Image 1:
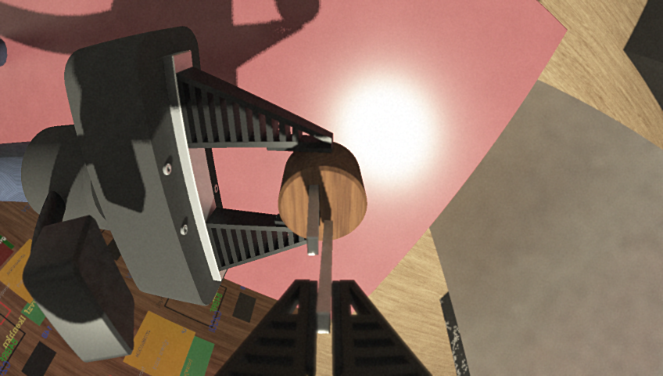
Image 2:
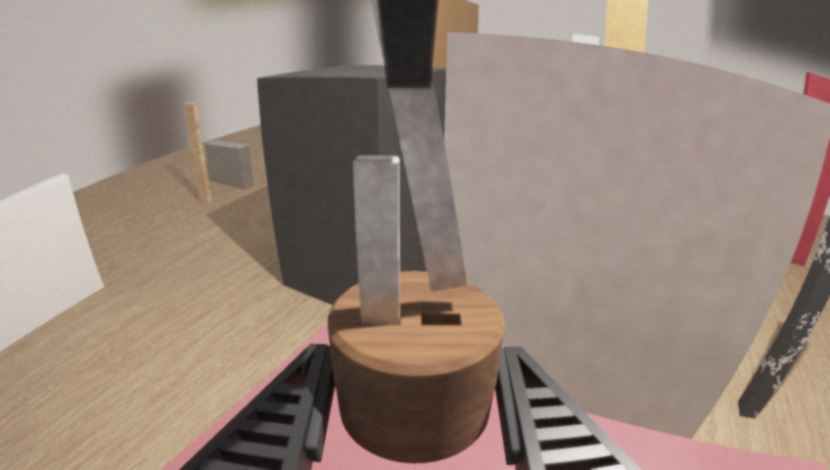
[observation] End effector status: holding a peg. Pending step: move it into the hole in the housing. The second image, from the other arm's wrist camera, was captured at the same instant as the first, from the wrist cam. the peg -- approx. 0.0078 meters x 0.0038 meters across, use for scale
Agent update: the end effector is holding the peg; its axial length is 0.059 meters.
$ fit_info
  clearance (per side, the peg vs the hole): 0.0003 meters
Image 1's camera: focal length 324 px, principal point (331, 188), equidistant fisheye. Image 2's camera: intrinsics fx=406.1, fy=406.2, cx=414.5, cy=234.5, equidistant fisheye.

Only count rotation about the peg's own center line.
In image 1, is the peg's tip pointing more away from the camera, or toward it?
away

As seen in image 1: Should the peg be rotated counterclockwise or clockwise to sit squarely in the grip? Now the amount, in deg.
0°
